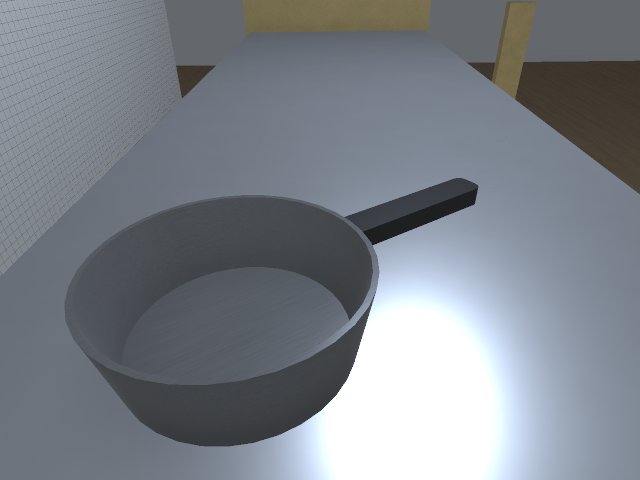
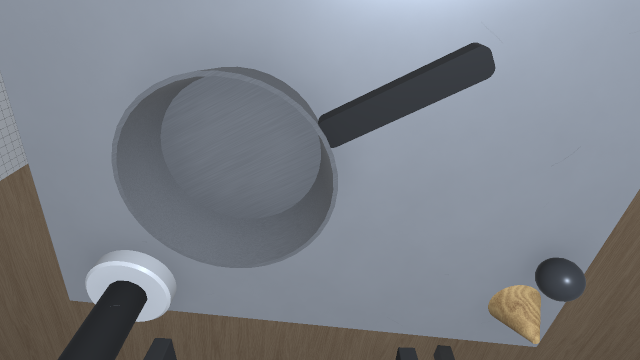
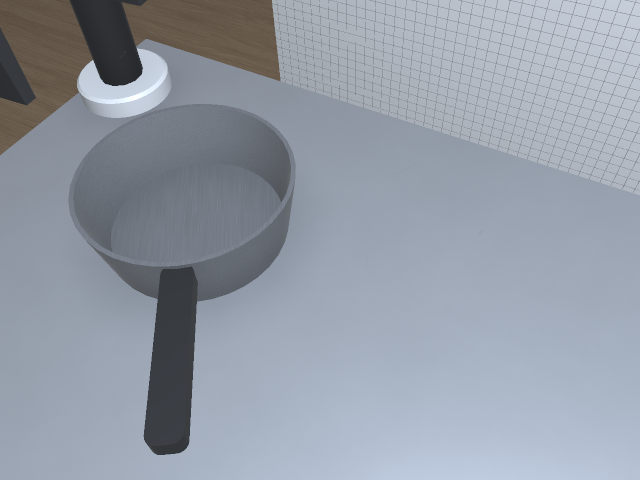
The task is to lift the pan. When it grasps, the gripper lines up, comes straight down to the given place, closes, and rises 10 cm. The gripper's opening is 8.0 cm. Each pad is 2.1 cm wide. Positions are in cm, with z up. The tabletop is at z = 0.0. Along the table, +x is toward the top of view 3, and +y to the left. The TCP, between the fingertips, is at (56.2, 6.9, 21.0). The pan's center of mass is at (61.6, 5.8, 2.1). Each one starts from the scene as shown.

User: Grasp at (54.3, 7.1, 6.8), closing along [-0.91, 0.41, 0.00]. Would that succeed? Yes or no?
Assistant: No

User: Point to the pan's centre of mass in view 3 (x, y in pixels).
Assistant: (193, 215)

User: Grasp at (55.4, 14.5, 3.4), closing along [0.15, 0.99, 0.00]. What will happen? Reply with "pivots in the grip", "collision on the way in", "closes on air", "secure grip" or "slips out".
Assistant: collision on the way in
